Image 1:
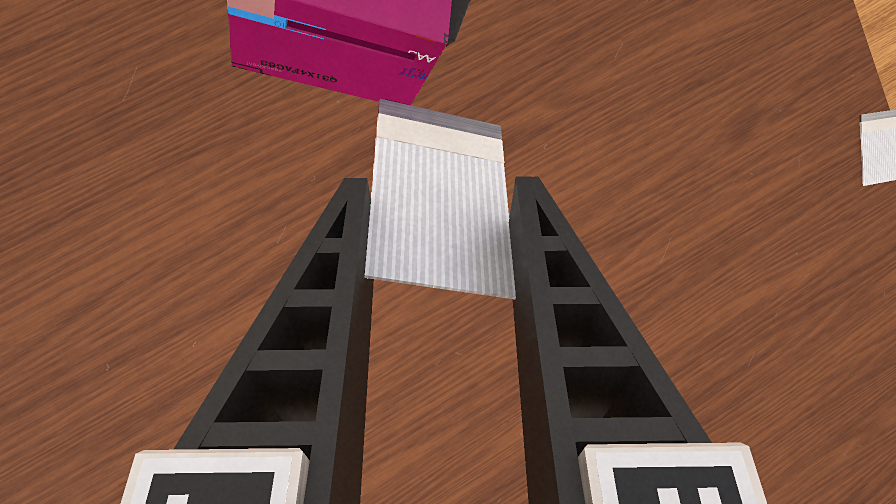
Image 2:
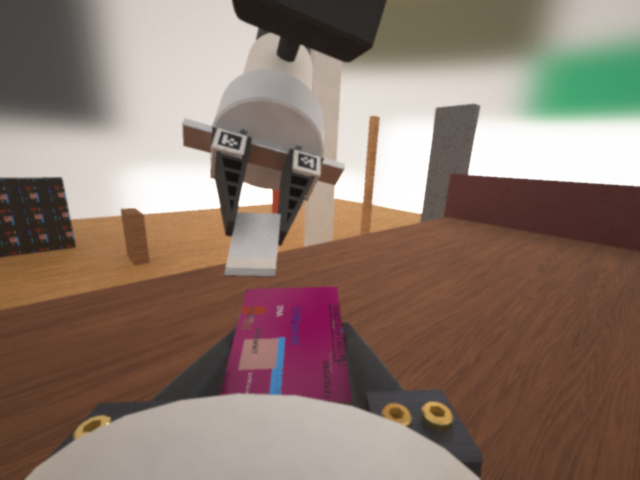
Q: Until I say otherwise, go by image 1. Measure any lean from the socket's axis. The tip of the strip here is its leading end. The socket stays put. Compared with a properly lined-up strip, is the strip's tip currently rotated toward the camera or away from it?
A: The tip is rotated 22° away from the camera.

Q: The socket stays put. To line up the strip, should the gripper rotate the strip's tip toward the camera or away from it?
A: Rotate the tip 22° toward the camera.

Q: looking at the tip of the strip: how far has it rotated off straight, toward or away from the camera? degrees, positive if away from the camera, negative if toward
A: +22°

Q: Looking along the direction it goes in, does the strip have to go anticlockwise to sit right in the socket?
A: No

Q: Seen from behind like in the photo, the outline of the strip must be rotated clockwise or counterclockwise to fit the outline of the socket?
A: clockwise

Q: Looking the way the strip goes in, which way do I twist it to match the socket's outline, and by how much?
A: Clockwise, 3°

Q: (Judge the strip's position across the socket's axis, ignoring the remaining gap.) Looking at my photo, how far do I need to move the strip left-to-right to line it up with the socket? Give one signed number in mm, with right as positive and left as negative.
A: -18 mm

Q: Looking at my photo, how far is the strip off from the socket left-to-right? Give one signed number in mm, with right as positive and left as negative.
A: +18 mm

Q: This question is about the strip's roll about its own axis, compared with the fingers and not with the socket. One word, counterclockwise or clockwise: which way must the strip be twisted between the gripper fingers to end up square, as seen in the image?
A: counterclockwise

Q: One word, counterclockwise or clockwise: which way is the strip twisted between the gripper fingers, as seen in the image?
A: clockwise

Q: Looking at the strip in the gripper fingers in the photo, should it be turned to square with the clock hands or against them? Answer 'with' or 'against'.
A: against

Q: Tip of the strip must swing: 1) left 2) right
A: 2

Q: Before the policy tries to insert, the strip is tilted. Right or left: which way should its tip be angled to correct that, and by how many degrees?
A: Right, 2 degrees
